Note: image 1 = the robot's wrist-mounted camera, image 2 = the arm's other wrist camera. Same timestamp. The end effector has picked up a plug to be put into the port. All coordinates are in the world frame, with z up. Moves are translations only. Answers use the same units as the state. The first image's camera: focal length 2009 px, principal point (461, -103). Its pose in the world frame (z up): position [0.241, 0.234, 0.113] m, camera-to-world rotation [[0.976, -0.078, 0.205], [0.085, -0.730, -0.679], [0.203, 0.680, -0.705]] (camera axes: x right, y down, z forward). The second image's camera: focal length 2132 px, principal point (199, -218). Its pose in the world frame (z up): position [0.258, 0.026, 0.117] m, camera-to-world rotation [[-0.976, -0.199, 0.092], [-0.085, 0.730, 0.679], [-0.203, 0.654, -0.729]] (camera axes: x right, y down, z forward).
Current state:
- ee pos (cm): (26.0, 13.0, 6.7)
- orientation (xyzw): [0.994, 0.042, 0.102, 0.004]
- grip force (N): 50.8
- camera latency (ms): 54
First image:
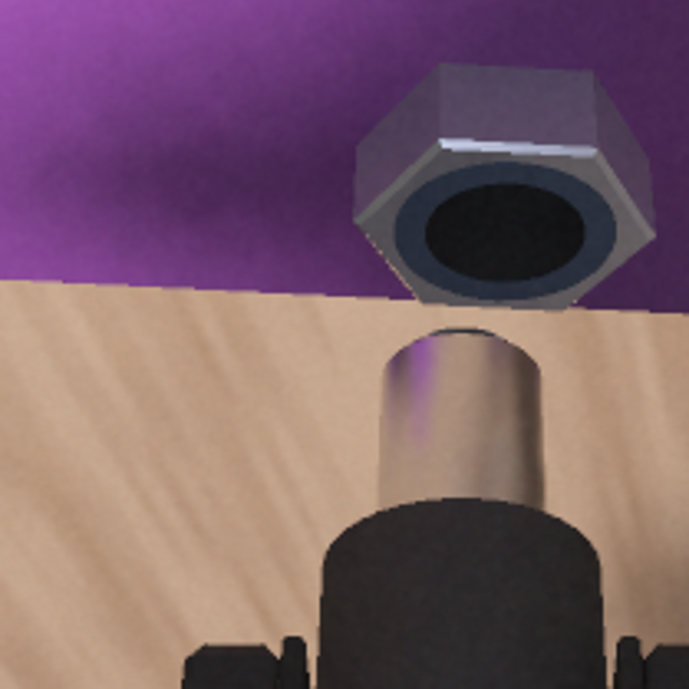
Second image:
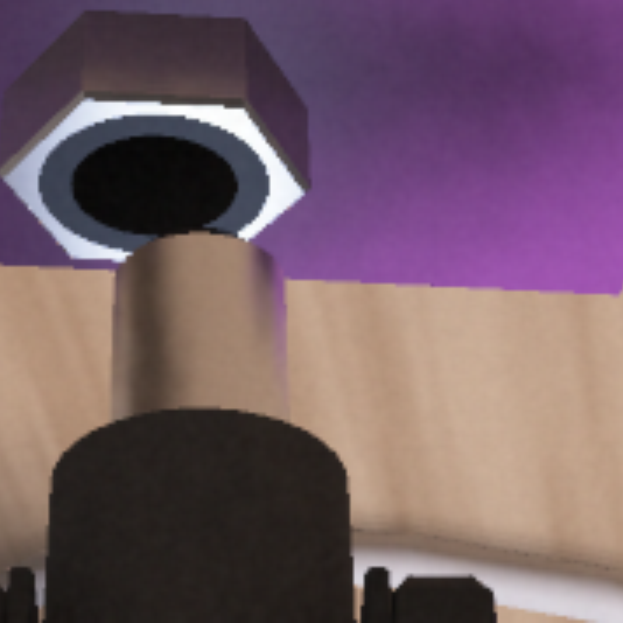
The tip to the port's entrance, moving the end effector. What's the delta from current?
(0.4, 0.3, -0.7)

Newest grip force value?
50.8 N
